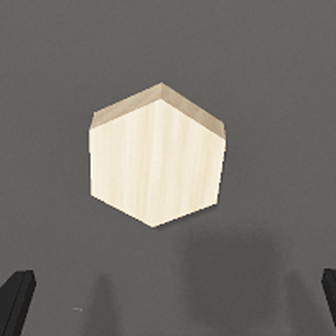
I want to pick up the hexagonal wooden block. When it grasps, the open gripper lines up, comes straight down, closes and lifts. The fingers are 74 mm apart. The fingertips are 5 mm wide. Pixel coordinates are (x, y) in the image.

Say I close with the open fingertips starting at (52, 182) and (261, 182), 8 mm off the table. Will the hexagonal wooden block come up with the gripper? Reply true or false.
true
